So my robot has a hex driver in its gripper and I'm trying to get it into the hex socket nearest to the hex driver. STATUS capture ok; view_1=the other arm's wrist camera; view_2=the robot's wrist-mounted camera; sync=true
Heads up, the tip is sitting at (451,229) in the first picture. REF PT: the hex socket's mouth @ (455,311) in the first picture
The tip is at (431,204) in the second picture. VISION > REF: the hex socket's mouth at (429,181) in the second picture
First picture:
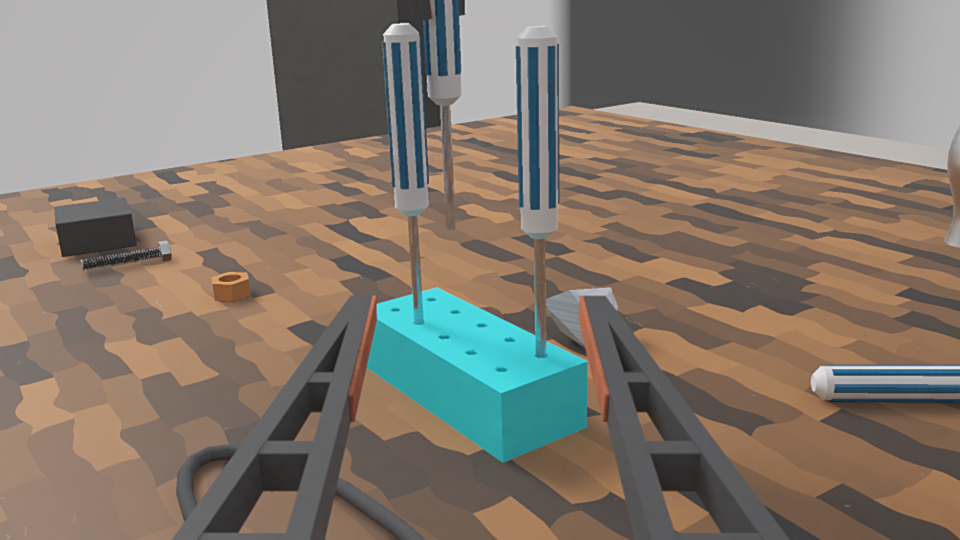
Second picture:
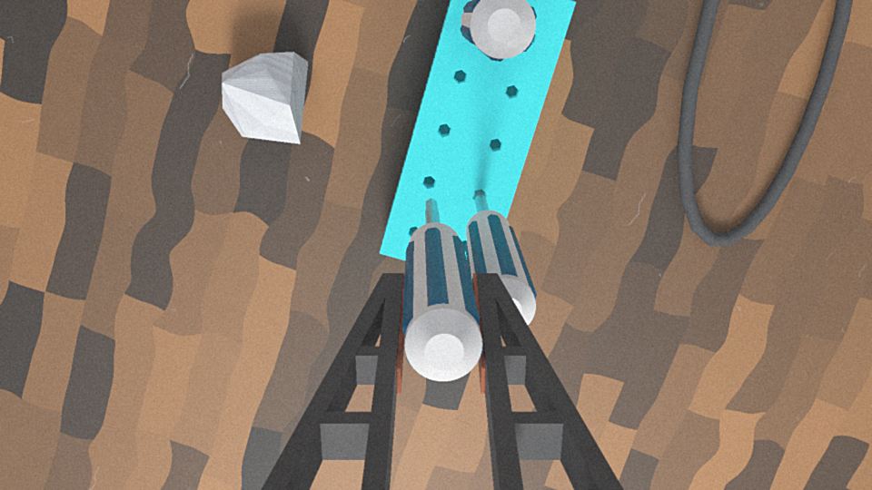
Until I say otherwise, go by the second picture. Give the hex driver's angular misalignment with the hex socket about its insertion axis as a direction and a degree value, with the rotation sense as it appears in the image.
anticlockwise 16 deg

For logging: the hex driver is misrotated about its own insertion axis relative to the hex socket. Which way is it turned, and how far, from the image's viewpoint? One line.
counterclockwise 16 degrees

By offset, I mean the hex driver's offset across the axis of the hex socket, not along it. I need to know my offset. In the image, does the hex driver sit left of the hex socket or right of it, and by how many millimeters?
Right of it, 0.8 mm

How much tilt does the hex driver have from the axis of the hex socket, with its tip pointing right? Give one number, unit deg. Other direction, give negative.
-1

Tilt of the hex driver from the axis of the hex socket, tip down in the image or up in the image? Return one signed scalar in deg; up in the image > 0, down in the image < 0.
-1

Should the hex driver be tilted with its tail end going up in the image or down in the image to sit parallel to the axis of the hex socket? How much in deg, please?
Down, 1 degree
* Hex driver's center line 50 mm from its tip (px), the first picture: (444,84)
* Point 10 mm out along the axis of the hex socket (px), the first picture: (454,285)
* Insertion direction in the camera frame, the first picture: [0.04, 0.94, 0.33]
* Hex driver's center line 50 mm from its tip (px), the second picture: (435,252)
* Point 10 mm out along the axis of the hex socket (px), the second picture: (428,188)
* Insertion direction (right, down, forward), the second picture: [0.00, -0.26, 0.96]
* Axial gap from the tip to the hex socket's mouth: 31.2 mm
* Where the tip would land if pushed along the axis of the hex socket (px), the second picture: (431,181)
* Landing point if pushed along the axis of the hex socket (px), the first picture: (454,312)

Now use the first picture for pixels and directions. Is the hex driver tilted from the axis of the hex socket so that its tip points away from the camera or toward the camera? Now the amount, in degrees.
Away, 2 degrees

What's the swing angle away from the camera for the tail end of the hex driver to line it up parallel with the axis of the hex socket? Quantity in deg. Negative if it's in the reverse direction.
2
